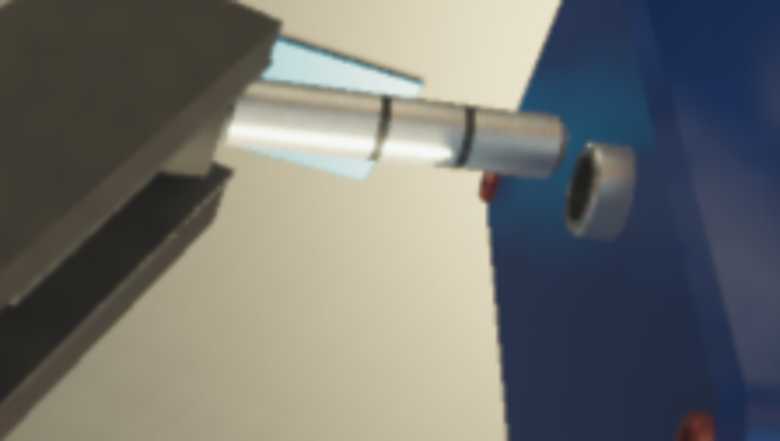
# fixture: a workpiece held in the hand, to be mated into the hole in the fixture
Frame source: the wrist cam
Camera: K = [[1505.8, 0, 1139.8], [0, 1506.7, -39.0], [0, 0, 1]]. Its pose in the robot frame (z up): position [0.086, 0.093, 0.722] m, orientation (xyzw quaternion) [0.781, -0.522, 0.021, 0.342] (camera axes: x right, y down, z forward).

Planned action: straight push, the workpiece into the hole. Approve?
Not yet. Move the workpiece 3.7 mm down in the image and 2.6 mm towards the camera. Then push it straight in.

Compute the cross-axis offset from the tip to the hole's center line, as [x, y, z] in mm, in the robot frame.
[-1.4, 0.0, 4.2]

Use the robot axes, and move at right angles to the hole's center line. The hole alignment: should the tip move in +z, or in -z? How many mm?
+z, 4.2 mm
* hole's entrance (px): (580, 188)
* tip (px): (560, 148)
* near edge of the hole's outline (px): (590, 190)
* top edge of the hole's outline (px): (587, 154)
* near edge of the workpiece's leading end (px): (566, 148)
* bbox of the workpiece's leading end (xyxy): [552, 126, 567, 170]
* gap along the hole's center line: 2.1 mm
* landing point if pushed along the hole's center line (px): (581, 151)
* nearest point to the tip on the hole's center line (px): (559, 185)
